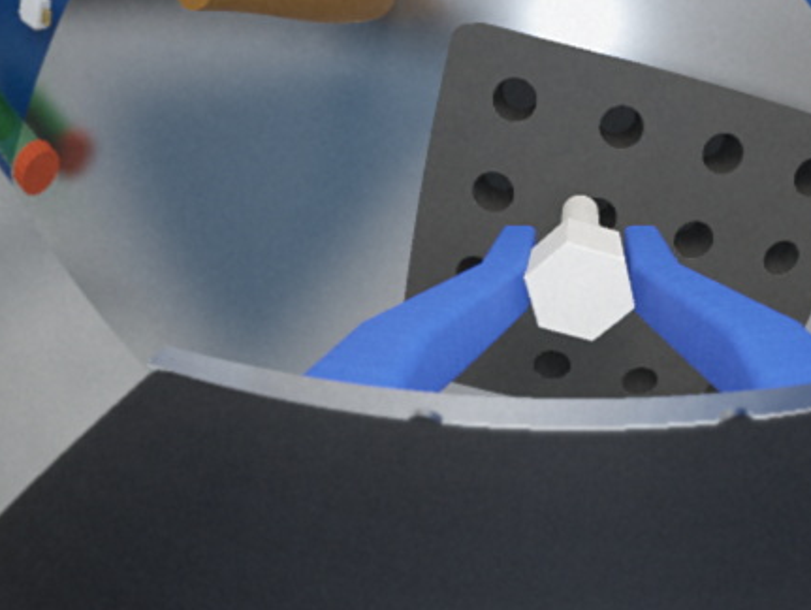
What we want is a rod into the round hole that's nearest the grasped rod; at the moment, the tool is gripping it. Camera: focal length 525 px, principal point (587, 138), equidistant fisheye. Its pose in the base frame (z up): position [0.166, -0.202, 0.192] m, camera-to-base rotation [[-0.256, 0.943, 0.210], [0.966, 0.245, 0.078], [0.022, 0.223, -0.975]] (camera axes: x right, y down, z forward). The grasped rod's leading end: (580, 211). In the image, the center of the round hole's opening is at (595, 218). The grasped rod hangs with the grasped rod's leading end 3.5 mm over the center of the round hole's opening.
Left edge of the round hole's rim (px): (574, 219)
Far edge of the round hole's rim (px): (596, 237)
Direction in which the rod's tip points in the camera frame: [-0.01, -0.18, 0.98]
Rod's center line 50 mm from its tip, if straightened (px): (582, 294)
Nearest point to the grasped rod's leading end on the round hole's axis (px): (596, 222)
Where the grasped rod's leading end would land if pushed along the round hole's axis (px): (579, 207)

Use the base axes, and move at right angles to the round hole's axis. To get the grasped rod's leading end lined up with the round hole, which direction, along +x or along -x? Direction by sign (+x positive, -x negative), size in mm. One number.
+2.1

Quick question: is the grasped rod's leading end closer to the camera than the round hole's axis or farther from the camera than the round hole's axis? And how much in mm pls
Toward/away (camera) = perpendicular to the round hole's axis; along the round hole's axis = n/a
Closer, 3.8 mm

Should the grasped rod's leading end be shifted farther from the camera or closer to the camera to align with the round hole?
Farther

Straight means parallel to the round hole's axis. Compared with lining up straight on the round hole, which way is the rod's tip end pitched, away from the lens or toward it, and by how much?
Away from the lens, 2°

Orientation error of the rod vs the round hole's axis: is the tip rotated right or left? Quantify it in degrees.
0 deg

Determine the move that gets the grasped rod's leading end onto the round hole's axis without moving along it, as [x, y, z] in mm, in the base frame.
[2.1, 5.6, 0.0]

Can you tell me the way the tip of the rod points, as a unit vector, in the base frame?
[0.04, 0.02, -1.00]
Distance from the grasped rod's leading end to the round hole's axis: 6.0 mm
